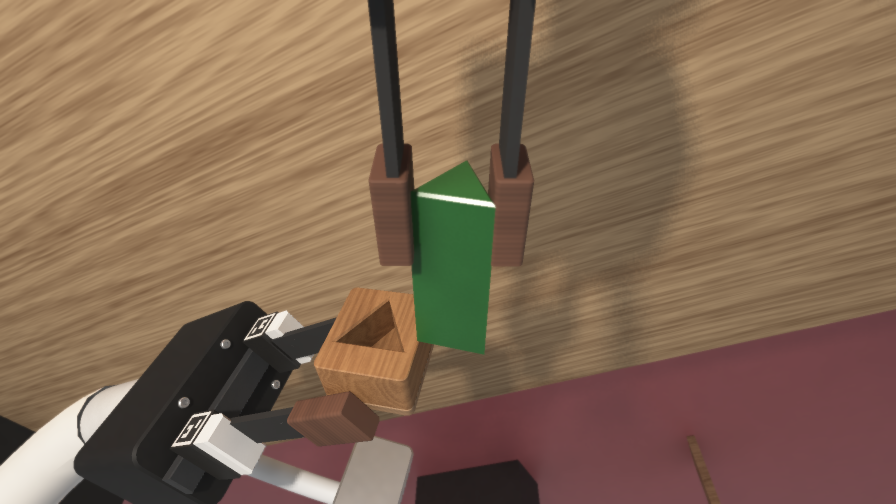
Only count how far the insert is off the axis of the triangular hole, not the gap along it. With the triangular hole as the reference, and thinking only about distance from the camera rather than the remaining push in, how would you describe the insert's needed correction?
Further from the camera

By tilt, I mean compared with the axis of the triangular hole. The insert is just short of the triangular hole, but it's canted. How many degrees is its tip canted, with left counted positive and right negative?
+3°

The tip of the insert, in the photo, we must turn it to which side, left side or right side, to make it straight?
right

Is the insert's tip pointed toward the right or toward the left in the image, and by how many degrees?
Toward the left, 3°

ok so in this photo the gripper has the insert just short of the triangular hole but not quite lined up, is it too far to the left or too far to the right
too far to the right
